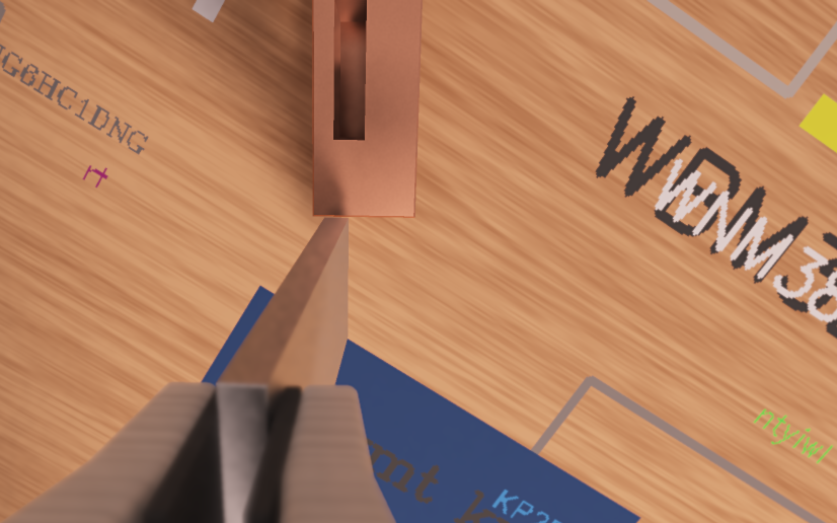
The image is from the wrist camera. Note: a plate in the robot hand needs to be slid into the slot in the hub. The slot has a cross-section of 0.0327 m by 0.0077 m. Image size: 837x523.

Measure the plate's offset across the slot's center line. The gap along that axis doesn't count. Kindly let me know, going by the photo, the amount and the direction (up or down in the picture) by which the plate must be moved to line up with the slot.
Up, 49.8 mm
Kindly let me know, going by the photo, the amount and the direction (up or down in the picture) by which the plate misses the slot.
Down, 49.8 mm
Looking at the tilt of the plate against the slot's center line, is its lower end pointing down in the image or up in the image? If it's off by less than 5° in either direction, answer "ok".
ok
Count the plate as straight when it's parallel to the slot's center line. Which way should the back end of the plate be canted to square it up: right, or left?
It should be canted right.
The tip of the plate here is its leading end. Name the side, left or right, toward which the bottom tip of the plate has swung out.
right
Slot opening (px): (349, 71)
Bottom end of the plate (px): (336, 278)
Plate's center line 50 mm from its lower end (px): (306, 354)
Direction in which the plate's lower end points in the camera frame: [0.09, -0.31, 0.95]
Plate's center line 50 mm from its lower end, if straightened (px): (324, 336)
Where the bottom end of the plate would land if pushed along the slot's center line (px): (338, 271)
